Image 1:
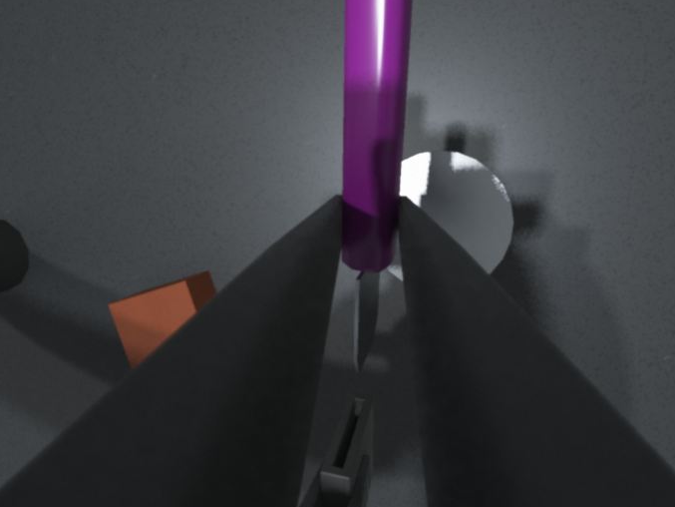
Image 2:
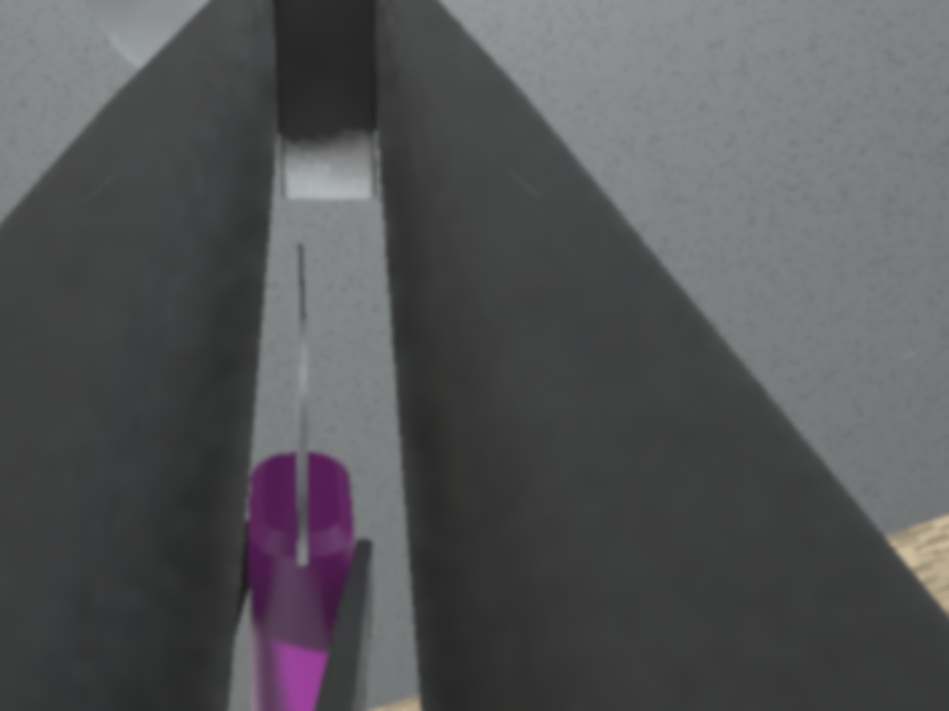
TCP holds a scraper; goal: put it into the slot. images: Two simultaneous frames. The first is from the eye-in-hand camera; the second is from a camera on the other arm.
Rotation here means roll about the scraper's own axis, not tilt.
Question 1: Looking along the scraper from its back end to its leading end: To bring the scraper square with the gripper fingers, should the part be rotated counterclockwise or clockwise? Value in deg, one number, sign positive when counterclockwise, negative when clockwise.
+14
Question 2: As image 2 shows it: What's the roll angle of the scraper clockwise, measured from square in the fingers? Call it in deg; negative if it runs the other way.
-14
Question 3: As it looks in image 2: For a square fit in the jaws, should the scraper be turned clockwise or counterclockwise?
Clockwise
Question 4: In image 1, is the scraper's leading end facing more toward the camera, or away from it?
Away
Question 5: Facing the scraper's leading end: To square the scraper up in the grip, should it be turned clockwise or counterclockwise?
Clockwise
